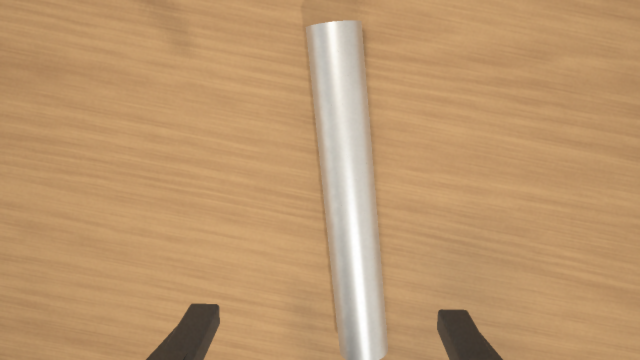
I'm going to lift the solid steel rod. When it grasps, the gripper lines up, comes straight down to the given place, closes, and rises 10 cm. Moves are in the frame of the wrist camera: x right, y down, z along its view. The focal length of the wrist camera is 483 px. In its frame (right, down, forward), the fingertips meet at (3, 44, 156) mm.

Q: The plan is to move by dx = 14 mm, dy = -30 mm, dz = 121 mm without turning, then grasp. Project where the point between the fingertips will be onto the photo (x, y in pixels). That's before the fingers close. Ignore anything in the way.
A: (348, 205)

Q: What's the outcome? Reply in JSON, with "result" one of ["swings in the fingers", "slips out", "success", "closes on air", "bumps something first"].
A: {"result": "slips out"}
